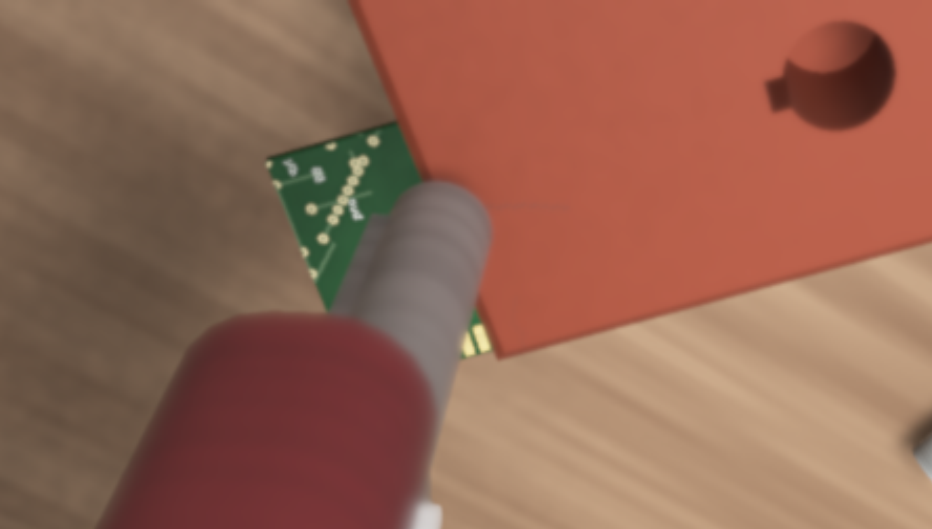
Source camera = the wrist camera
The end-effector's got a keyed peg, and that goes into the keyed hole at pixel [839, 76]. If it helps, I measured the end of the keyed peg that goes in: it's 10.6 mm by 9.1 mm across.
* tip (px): (440, 230)
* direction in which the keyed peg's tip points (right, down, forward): [0.03, -0.56, 0.83]
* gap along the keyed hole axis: 4.1 mm
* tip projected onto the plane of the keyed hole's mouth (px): (446, 211)
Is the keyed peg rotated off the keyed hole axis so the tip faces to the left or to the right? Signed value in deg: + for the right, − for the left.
+1.2
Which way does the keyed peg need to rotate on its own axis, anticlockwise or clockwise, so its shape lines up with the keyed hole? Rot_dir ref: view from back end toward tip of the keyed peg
anticlockwise
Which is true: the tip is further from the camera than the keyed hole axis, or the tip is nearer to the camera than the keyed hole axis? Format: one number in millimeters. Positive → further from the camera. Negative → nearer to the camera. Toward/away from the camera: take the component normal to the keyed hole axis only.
+14.4
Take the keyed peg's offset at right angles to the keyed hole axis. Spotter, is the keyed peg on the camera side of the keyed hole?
No
